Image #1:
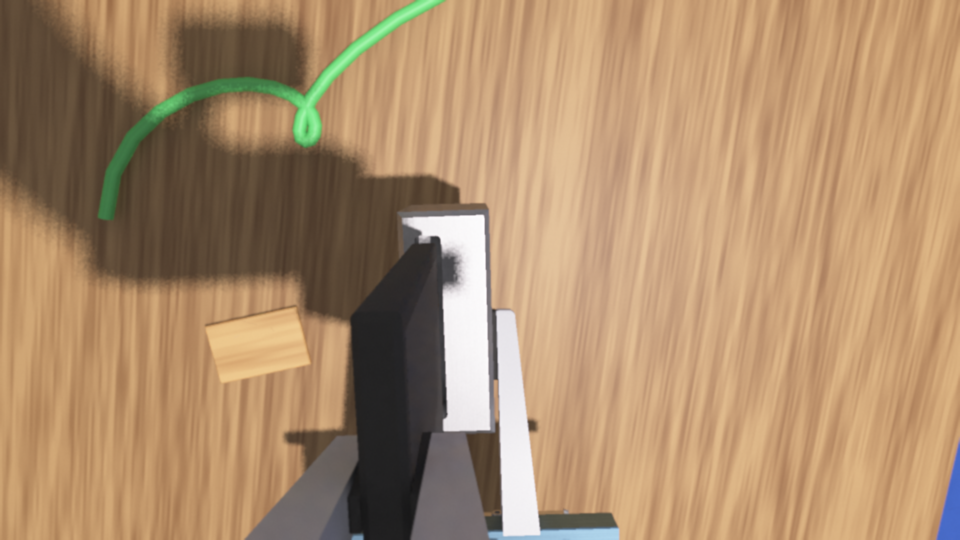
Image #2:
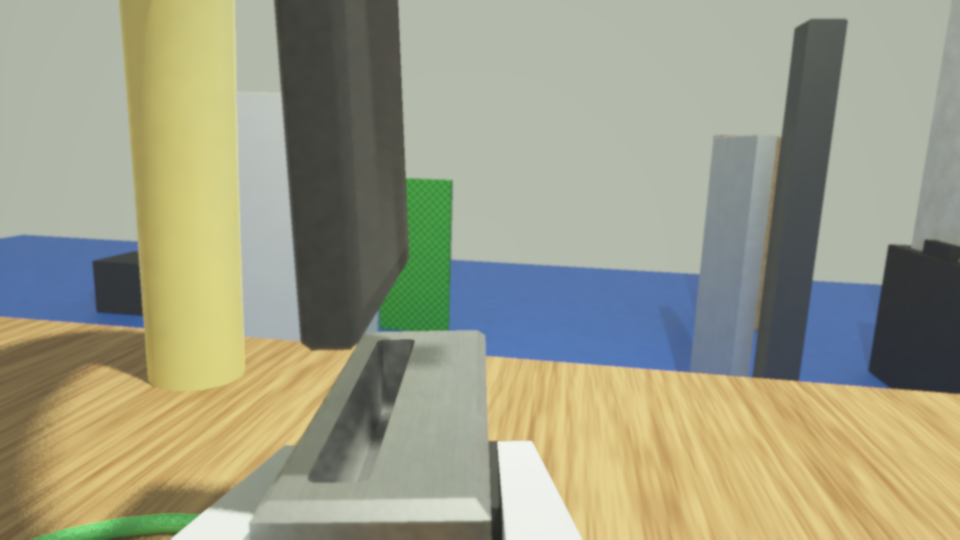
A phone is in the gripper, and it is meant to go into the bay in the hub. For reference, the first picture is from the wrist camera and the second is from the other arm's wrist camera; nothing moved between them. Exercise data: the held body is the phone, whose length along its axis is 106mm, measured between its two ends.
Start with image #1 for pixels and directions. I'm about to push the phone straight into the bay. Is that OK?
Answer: Yes. It's lined up and straight, so guide it straight in.
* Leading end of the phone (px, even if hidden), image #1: (427, 343)
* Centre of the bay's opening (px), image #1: (431, 329)
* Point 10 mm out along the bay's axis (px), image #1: (429, 336)
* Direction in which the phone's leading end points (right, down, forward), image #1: [0.00, -0.14, 0.99]
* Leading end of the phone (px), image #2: (369, 296)
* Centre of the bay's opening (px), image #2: (375, 391)
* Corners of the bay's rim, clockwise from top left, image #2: (378, 339), (415, 338), (369, 482), (304, 483)
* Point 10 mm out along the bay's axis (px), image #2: (372, 342)
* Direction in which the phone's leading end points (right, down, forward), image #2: [0.02, 0.98, 0.19]
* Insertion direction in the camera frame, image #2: [0.02, 0.98, 0.19]
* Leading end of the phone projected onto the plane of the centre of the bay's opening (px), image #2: (375, 391)
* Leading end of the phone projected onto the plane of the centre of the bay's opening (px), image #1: (431, 329)
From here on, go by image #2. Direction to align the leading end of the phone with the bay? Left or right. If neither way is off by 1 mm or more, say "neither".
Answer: neither
